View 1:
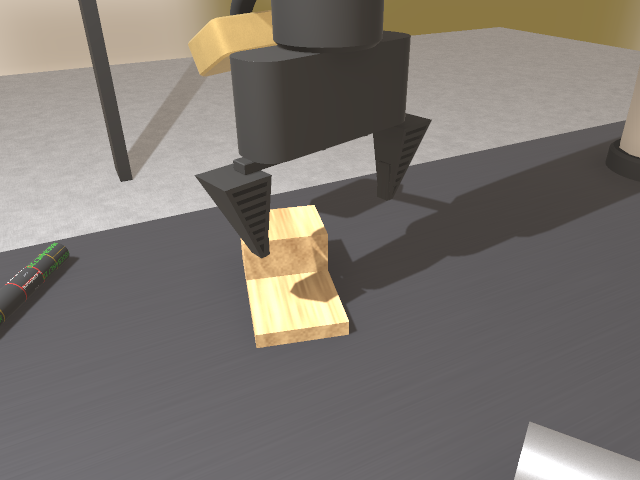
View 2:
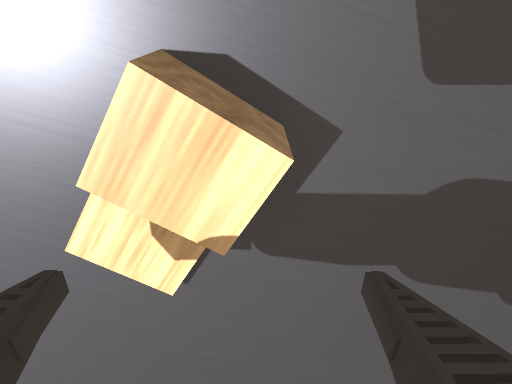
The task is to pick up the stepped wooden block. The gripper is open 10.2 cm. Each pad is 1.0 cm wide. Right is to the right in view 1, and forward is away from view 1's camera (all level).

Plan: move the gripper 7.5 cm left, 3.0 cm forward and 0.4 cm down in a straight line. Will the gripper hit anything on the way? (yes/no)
no
